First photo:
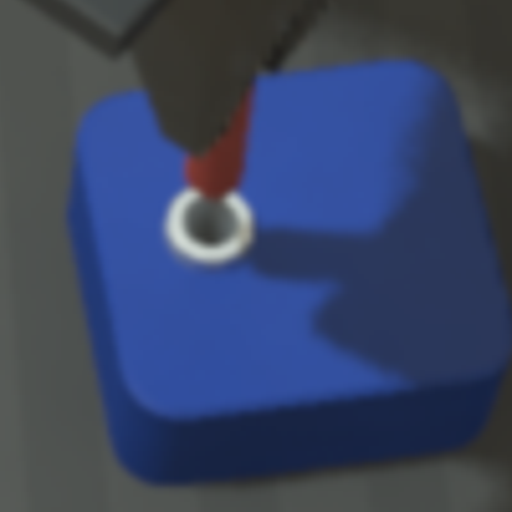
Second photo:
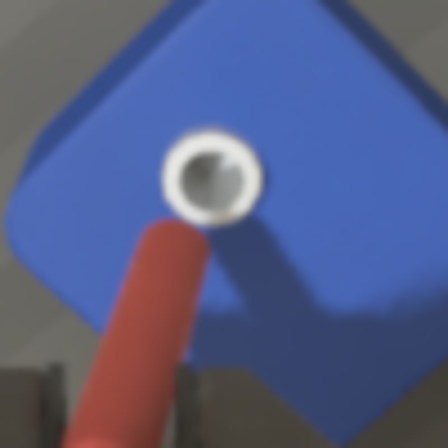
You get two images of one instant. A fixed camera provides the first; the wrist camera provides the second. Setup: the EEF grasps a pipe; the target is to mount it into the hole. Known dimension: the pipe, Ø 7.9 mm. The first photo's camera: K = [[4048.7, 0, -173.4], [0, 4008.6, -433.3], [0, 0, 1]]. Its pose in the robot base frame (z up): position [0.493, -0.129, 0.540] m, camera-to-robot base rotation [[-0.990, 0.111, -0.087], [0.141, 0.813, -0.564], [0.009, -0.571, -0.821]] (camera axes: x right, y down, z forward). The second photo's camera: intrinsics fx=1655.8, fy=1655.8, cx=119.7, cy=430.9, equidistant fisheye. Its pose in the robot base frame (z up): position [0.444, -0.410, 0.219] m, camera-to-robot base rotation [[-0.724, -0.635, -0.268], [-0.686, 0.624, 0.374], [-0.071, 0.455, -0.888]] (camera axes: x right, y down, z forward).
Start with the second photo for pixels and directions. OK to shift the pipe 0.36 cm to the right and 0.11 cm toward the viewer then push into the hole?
No. Tilt the pipe's back end 4° to the right, pivoting on its tip. Then make that move, and guide it straight in.
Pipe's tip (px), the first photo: [214, 172]
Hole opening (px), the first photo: [210, 221]
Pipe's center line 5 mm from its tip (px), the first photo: [215, 157]
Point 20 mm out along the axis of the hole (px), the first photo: [223, 156]
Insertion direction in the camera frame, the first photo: [-0.01, 0.57, 0.82]
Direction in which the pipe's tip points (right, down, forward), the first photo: [0.04, 0.53, 0.85]
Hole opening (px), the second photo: [211, 181]
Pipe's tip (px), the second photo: [173, 252]
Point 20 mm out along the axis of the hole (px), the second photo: [207, 239]
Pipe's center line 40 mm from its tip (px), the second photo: [122, 416]
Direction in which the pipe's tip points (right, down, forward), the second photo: [0.14, -0.45, 0.88]
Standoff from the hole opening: 2.20 cm
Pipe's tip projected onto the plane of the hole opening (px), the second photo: [181, 187]
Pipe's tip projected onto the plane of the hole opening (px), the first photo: [200, 243]
